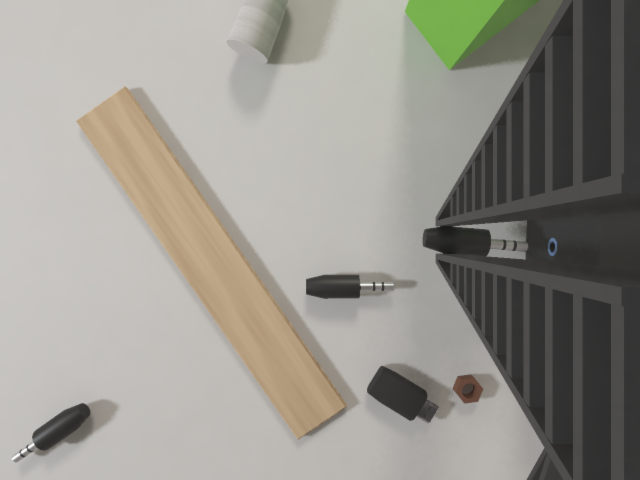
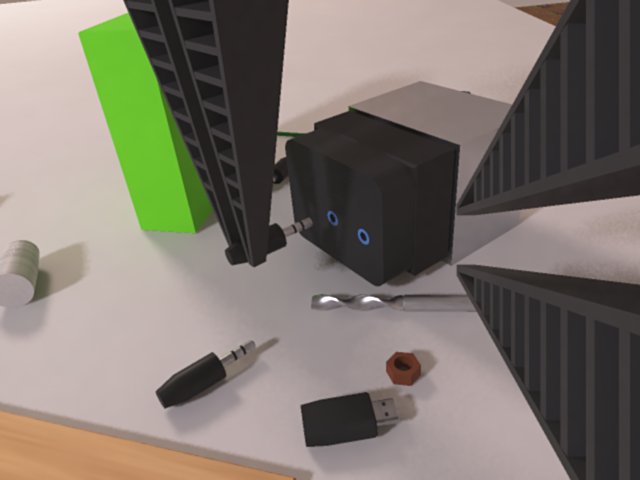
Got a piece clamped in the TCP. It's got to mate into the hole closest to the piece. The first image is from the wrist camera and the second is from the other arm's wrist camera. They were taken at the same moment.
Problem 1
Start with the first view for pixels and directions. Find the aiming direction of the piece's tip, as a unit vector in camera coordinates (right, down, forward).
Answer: [1.00, 0.09, -0.02]

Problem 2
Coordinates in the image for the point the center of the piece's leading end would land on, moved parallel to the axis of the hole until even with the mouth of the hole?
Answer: (557, 247)

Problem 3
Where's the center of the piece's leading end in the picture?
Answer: (527, 246)

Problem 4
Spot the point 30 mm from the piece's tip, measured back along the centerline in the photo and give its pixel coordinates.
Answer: (439, 239)

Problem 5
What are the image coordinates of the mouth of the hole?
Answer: (552, 246)

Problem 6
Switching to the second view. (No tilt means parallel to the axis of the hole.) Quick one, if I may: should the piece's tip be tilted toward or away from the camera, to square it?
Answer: Away

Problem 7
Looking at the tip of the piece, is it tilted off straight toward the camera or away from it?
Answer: Toward

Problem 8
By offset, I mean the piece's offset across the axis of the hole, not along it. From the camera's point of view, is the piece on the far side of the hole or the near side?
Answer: The near side

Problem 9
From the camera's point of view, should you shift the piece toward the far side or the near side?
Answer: The far side

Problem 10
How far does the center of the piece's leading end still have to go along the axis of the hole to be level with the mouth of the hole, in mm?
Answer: 10.3 mm

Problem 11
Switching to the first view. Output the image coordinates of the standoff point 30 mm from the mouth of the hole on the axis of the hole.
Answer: (466, 243)

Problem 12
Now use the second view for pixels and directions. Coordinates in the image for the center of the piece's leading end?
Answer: (311, 221)

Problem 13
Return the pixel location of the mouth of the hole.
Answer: (332, 218)

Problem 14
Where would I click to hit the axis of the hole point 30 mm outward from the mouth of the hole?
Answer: (268, 248)

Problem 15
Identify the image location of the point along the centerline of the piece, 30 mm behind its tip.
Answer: (241, 251)

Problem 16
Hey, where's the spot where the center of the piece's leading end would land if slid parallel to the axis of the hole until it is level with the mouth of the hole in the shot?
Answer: (332, 211)
